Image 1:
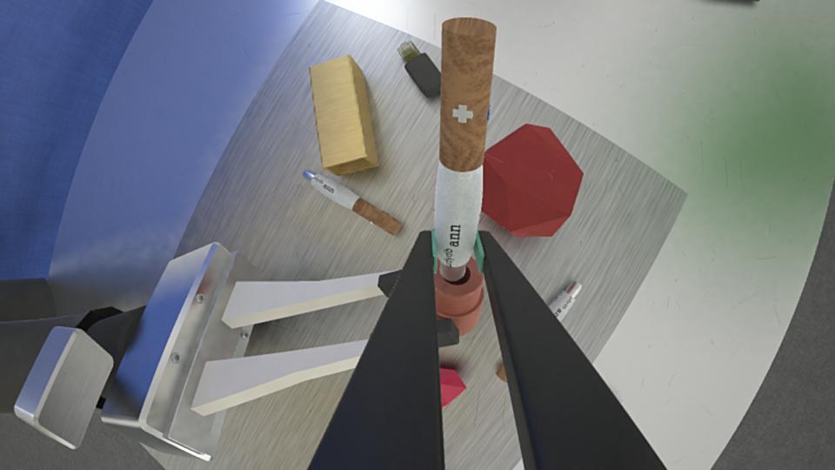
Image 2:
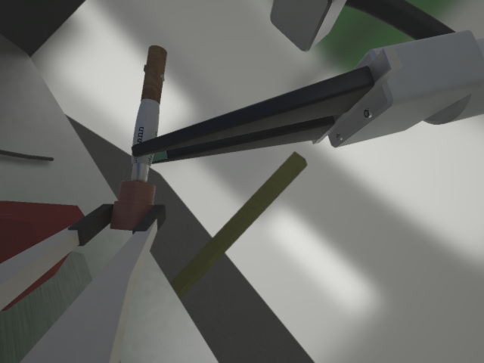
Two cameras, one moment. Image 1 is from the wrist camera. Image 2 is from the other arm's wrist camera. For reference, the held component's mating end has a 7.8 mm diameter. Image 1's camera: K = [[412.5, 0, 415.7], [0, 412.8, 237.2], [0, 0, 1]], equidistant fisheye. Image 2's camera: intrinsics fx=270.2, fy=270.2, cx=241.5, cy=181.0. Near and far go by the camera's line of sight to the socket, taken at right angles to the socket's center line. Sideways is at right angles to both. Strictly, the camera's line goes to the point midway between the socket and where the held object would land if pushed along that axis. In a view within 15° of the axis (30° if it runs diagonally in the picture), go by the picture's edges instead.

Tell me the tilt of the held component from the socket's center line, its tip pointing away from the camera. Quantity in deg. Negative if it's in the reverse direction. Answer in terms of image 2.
0.9

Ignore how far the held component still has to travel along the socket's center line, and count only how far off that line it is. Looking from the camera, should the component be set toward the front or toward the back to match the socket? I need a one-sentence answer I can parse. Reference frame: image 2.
It should be set toward the back.

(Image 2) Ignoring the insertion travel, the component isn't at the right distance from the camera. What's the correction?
Move it farther from the camera.
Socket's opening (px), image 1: (456, 273)
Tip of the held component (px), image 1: (452, 272)
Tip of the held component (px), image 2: (138, 182)
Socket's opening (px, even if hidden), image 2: (138, 184)
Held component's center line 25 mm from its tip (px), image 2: (145, 136)
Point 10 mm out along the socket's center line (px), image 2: (141, 165)
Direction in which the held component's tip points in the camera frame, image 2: [-0.08, 0.98, -0.18]
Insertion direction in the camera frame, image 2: [-0.08, 0.98, -0.20]
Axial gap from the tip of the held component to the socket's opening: 1 mm
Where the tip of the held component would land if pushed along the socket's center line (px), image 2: (138, 183)
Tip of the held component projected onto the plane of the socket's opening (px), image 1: (452, 274)

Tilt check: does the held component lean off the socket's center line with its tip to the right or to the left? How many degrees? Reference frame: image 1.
1.1° right

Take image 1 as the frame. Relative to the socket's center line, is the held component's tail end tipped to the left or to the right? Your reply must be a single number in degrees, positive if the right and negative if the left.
-1.1
